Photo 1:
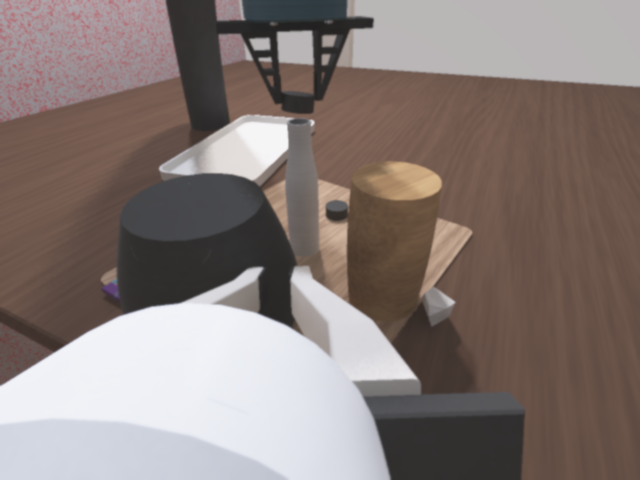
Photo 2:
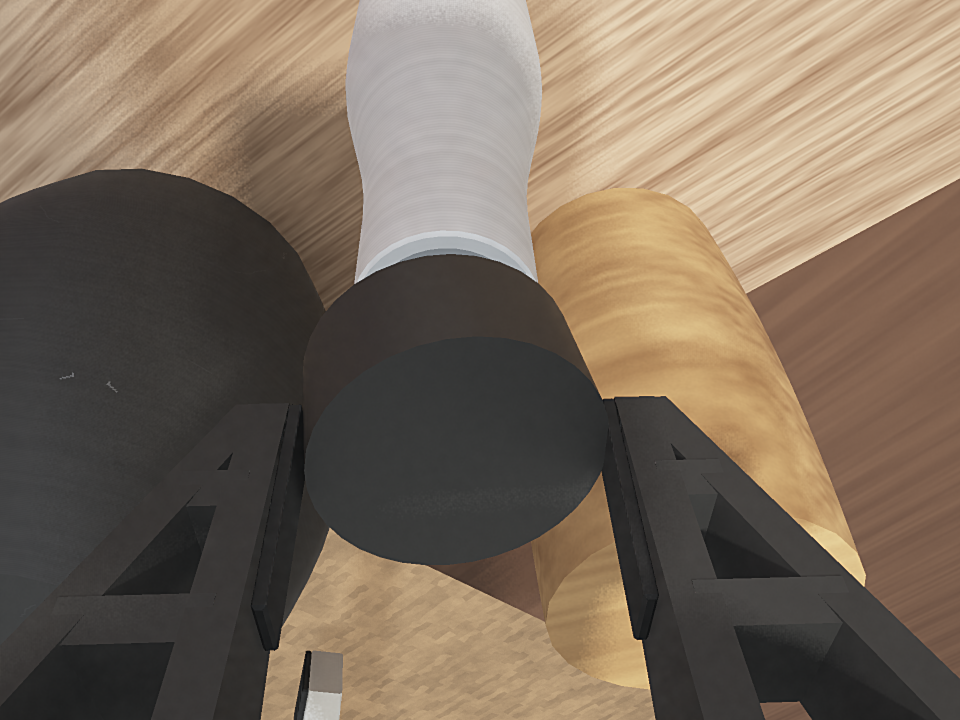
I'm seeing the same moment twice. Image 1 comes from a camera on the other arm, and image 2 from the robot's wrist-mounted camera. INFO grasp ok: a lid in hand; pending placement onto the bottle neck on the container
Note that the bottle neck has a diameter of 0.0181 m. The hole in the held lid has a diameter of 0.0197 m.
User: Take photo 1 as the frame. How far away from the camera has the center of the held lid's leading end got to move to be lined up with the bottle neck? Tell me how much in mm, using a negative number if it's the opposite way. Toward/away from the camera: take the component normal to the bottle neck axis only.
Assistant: 0.4
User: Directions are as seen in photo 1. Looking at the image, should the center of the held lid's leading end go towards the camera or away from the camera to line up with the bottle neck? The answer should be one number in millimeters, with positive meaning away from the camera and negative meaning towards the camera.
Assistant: 0.4
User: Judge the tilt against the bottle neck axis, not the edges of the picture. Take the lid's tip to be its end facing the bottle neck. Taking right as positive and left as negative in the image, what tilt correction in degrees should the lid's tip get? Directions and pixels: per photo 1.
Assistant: 7.0°
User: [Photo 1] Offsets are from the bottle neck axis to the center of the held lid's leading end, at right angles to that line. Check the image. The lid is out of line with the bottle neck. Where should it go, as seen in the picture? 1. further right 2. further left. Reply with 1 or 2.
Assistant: 1
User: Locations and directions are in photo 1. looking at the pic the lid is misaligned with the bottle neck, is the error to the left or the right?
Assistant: to the left
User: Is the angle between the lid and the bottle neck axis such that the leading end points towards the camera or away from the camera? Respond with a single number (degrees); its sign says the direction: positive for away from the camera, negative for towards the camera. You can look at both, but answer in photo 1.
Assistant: -5.8
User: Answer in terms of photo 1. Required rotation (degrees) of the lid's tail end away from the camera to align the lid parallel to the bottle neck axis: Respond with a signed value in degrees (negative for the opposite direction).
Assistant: -5.8
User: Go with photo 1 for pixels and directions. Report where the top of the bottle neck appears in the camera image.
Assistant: (298, 121)
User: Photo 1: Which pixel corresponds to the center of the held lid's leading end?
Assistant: (297, 110)
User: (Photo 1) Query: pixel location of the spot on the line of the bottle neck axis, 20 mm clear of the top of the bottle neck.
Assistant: (297, 93)
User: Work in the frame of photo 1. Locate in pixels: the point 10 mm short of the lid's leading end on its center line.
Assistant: (298, 96)
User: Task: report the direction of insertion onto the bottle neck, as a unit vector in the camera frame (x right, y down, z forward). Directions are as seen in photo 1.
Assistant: [0.01, 0.82, 0.57]
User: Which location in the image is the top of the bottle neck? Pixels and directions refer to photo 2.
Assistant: (446, 313)
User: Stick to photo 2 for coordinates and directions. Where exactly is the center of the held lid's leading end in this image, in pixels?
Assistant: (439, 370)
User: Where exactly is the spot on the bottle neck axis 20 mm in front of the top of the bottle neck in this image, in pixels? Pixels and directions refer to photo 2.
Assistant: (448, 472)
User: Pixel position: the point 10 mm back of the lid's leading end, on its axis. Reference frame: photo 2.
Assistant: (457, 446)
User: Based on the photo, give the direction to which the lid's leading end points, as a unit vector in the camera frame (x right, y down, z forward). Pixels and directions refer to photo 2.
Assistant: [-0.18, -0.59, 0.79]
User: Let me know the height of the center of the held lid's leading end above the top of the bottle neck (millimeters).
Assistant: 7.8
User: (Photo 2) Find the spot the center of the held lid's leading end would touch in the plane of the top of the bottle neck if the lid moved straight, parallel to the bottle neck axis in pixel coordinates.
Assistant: (439, 315)
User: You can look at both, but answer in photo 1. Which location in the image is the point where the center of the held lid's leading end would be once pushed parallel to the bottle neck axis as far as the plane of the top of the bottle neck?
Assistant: (297, 121)
